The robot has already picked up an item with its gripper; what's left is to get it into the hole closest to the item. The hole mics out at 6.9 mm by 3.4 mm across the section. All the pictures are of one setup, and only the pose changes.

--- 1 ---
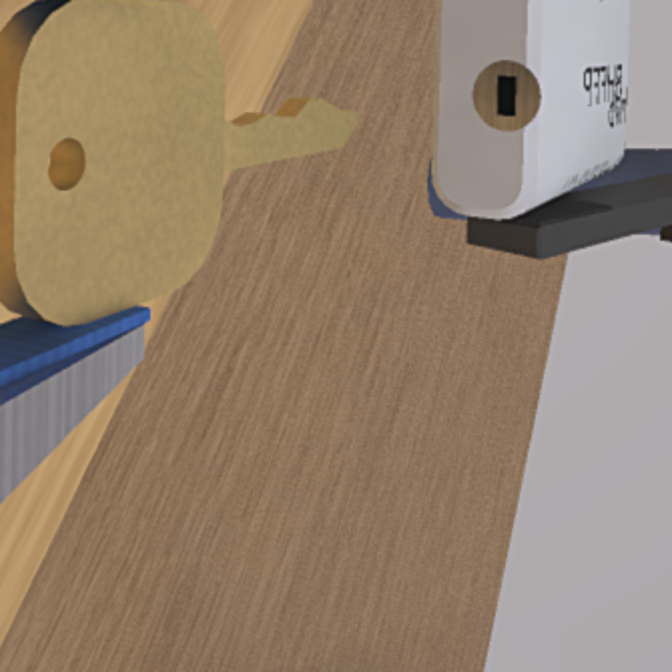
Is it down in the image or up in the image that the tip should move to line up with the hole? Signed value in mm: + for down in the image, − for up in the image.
0

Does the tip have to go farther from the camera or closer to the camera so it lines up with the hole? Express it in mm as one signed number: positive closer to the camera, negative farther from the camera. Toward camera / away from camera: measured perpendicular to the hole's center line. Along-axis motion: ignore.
0

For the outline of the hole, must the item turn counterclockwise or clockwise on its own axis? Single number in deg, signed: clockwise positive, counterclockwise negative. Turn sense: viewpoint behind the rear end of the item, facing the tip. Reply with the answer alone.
0

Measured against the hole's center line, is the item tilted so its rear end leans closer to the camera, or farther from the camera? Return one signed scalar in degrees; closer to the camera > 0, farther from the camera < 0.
0

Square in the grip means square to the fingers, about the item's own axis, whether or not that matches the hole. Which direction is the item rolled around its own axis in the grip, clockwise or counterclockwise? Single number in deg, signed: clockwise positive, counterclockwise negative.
0

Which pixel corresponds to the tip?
(345, 118)

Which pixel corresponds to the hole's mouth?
(506, 95)

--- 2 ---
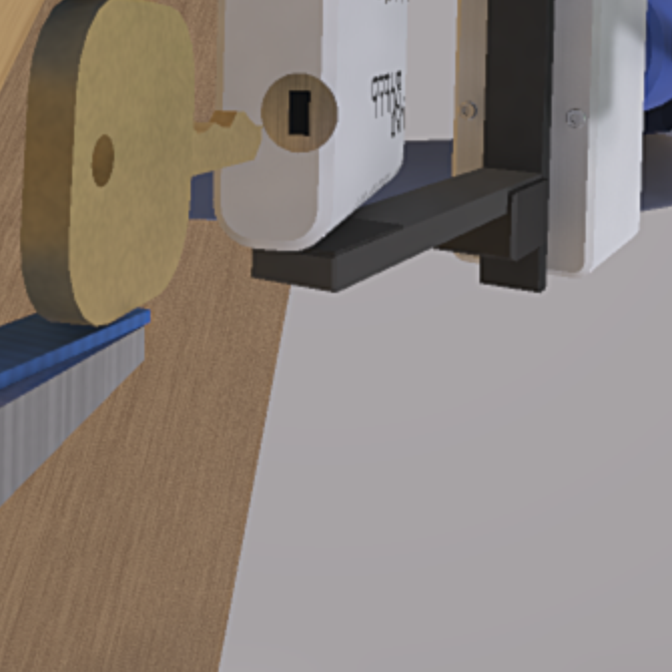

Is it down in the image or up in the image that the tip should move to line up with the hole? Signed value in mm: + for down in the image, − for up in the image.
-1

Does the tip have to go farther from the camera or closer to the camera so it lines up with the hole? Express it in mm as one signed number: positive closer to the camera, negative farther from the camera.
-1

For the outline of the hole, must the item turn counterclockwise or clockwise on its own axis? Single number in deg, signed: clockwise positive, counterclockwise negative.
0

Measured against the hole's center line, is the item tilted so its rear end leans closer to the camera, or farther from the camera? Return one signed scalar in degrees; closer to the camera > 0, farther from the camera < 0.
+3

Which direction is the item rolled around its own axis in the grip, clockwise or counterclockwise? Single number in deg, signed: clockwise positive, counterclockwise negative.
0

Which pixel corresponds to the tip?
(251, 132)

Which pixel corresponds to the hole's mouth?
(299, 112)

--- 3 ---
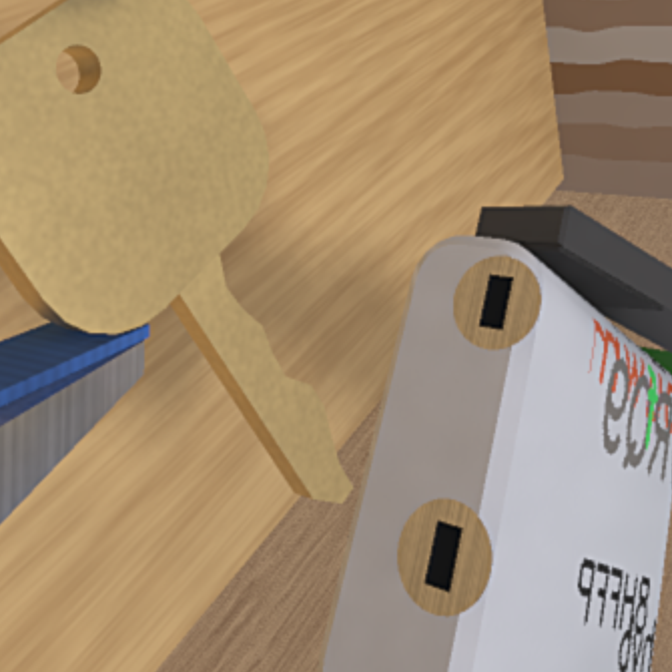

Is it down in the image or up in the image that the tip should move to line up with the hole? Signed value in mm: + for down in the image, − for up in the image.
+3

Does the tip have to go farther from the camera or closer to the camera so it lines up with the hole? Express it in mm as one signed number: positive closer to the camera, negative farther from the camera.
-2

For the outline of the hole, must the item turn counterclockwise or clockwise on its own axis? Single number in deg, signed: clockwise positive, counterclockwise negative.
-3

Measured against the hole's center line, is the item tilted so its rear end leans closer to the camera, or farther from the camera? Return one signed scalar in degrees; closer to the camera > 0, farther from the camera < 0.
-12

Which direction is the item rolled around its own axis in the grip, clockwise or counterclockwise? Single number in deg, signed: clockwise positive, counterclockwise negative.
-18

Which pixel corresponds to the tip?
(338, 492)

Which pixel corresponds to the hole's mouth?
(443, 555)

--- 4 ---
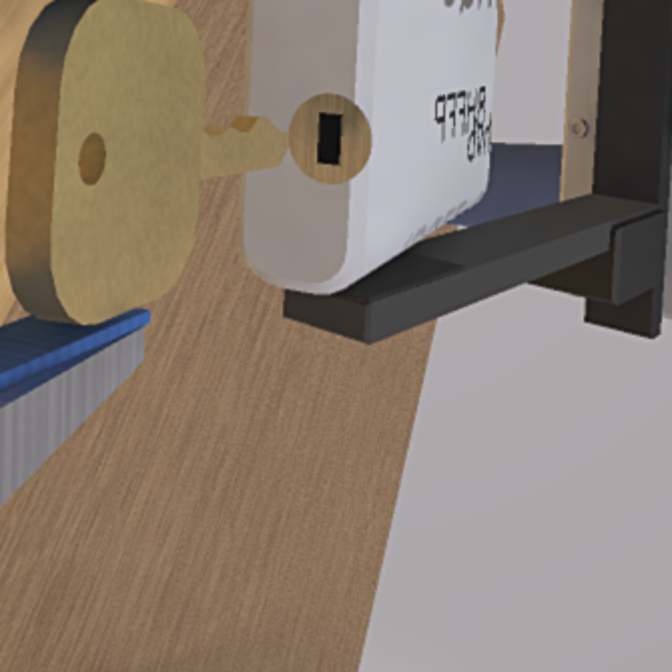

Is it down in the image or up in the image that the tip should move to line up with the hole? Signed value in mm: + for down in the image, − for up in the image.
+2

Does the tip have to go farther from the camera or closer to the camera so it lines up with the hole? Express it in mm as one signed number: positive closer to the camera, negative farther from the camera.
+1

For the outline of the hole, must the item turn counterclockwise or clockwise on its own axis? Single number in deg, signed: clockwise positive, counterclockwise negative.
+2

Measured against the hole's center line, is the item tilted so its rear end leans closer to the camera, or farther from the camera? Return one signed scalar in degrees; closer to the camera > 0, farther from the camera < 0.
+8

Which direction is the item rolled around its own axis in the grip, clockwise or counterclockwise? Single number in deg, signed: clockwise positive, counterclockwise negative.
0

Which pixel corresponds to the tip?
(278, 139)

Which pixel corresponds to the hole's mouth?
(329, 138)

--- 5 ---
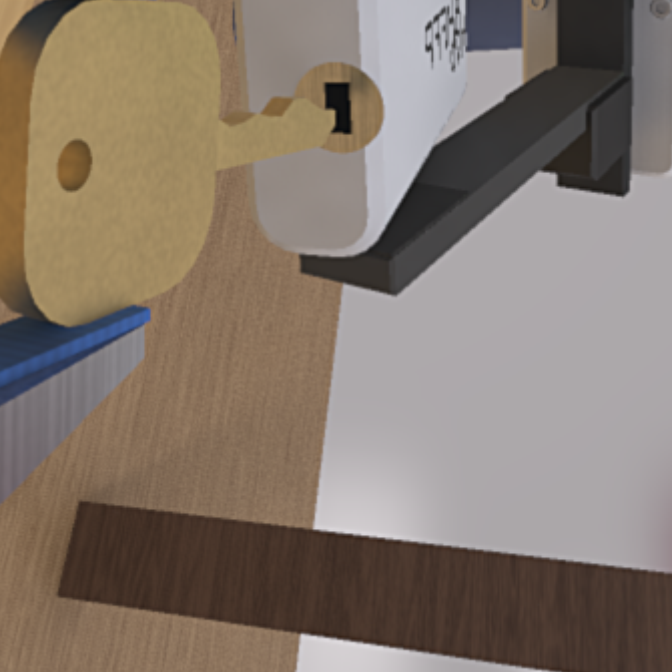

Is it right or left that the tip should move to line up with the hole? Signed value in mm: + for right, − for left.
-1

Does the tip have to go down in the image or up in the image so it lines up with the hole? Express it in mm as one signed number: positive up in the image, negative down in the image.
-1

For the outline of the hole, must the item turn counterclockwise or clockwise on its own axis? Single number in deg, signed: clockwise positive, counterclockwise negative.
-2

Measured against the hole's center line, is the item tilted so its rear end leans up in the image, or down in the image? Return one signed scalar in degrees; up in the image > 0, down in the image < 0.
+12

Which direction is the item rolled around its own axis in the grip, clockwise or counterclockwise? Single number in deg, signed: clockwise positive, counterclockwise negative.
+2

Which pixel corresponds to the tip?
(324, 116)

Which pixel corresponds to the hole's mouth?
(338, 108)

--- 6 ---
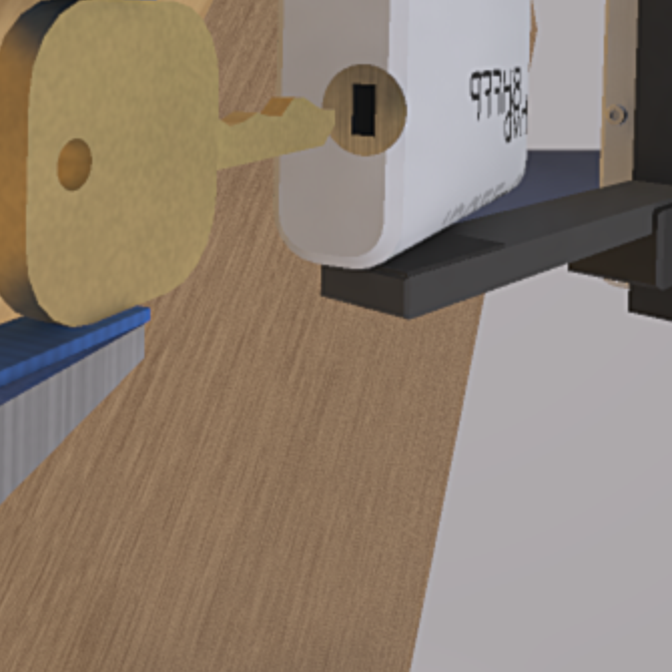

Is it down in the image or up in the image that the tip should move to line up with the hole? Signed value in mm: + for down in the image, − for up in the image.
0

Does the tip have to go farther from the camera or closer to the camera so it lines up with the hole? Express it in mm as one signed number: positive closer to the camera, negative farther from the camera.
0

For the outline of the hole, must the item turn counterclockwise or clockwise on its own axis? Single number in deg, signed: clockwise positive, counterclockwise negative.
0

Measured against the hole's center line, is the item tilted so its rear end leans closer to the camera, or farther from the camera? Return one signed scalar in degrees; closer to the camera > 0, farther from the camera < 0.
0

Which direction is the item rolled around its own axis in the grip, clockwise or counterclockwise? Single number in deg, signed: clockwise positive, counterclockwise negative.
0

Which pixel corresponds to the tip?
(324, 116)

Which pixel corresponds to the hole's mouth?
(363, 110)
